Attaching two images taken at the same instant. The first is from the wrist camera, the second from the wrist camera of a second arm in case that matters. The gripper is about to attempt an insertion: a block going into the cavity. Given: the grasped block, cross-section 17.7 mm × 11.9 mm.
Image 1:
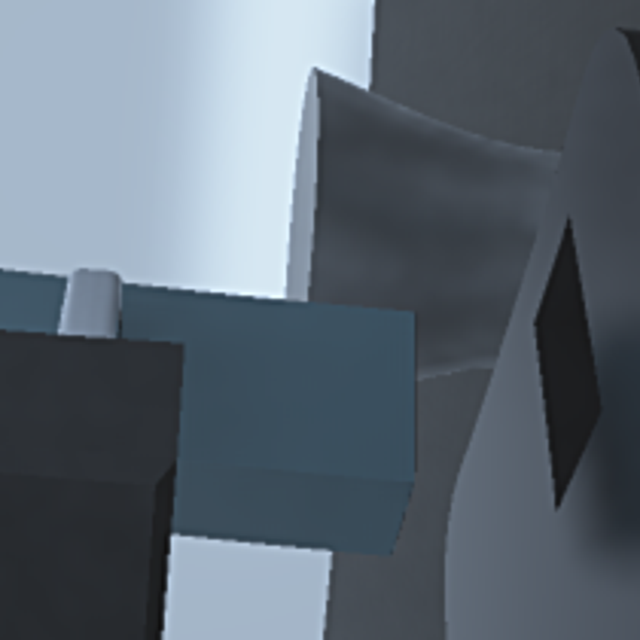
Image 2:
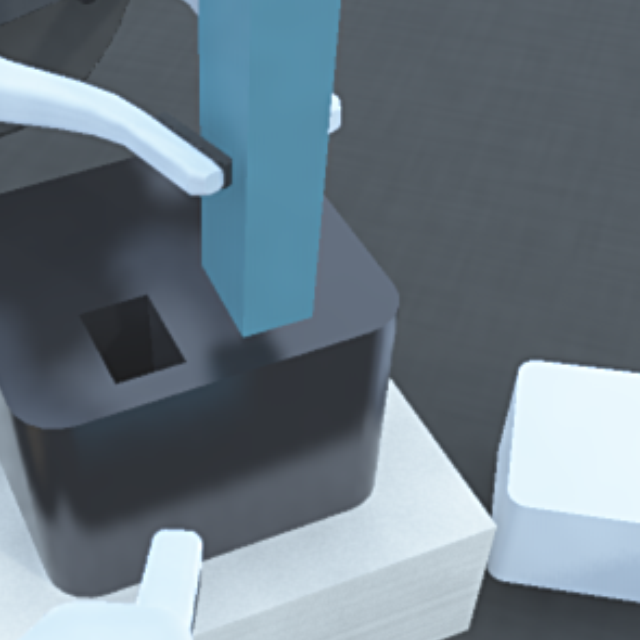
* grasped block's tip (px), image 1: [405, 434]
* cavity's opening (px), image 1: [564, 362]
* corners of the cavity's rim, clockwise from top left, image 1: [569, 213], [601, 410], [556, 513], [533, 322]
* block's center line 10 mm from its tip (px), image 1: [290, 423]
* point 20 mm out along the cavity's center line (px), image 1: [296, 345]
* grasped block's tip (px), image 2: [256, 291]
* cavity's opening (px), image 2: [131, 338]
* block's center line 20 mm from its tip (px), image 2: [259, 188]
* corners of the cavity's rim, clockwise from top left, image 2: [78, 314], [147, 294], [187, 362], [115, 384]
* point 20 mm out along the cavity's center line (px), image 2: [121, 240]
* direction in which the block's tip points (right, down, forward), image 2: [0.02, 0.55, 0.84]
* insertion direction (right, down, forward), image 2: [0.04, 0.58, 0.82]
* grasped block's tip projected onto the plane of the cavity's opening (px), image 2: [255, 331]
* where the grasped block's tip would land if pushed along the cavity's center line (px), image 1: [501, 439]
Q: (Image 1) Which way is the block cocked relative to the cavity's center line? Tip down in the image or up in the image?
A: down
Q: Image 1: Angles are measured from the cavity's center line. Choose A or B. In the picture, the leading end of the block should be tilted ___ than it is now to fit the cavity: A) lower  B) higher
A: B
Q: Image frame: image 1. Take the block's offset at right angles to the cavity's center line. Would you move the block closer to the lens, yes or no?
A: Yes
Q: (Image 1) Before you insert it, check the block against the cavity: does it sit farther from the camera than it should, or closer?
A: Farther
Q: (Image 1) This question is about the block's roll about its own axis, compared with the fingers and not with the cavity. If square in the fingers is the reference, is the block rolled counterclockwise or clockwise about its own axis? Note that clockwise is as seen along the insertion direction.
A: clockwise
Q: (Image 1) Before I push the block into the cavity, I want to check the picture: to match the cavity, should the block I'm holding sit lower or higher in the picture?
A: higher
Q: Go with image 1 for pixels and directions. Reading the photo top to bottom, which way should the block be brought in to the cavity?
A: Toward the top
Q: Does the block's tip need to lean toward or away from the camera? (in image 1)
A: It needs to lean away from the camera.
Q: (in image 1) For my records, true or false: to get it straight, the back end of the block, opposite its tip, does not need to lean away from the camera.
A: True
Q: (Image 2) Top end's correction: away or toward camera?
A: away
